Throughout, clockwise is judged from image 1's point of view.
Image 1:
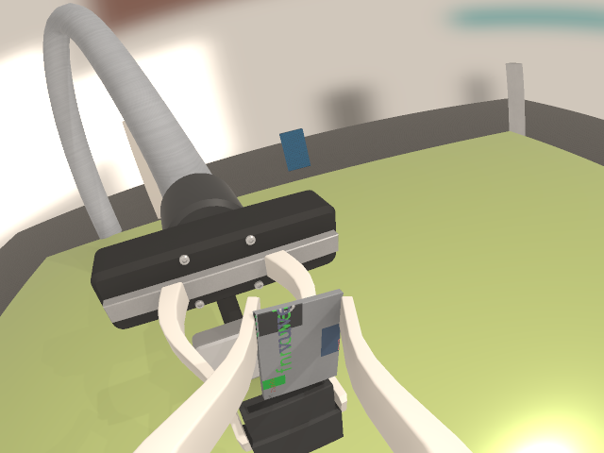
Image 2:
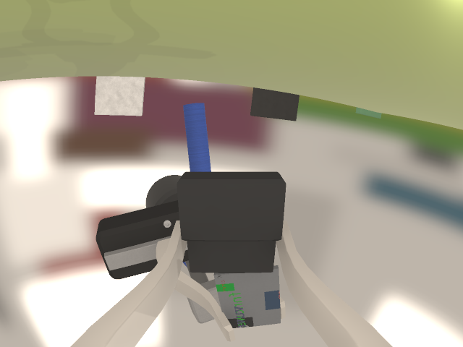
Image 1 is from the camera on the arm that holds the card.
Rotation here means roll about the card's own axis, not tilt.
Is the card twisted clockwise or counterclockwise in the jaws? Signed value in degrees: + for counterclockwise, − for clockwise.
+24.4
